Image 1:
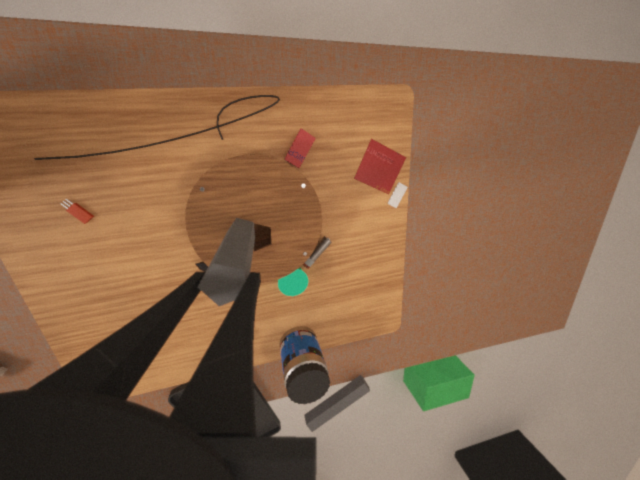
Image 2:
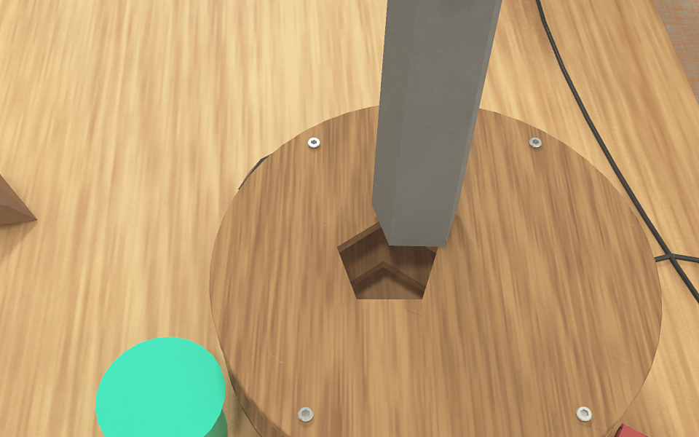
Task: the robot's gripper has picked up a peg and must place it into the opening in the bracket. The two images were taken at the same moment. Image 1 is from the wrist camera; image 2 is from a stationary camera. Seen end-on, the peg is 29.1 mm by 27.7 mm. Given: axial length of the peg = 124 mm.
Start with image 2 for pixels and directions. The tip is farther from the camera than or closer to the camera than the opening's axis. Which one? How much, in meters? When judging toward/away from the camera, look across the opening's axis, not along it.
0.0168 m farther

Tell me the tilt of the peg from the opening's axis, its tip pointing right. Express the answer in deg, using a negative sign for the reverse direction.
-1

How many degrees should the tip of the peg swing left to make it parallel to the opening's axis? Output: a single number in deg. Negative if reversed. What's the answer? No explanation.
-1

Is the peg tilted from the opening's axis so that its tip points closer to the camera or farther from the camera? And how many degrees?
3° closer

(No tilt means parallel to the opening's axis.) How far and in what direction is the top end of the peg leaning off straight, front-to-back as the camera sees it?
3° away from the camera

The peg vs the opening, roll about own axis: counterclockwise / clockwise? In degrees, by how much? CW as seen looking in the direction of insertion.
1° clockwise

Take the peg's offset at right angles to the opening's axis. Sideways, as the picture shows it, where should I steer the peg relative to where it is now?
Further left

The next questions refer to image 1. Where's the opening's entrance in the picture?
[258, 237]

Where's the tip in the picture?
[242, 230]

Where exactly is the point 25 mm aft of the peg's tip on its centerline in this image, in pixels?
[240, 237]

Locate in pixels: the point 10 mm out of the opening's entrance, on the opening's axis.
[258, 239]

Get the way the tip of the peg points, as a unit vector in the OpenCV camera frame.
[-0.20, -0.30, 0.93]

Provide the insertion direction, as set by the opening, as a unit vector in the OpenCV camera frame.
[-0.25, -0.32, 0.91]

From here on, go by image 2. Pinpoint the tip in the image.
[415, 215]

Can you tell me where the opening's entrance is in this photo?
[388, 260]

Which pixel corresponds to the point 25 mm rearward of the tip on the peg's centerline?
[422, 165]

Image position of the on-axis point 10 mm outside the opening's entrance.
[389, 243]

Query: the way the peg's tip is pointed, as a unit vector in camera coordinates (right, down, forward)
[-0.02, 0.61, 0.79]

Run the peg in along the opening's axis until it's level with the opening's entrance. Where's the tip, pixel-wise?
[414, 220]

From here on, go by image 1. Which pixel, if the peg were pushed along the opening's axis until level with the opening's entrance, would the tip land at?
[242, 229]
